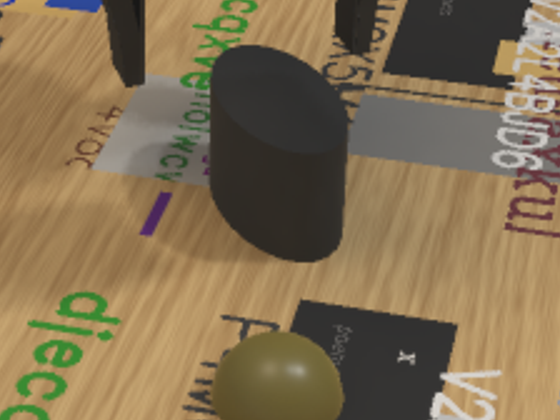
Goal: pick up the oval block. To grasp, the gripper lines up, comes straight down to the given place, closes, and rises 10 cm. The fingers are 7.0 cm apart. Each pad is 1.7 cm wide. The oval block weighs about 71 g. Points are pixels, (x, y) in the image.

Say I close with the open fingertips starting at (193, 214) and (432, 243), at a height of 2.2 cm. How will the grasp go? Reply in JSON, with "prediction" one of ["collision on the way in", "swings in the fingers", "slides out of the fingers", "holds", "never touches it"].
{"prediction": "never touches it"}
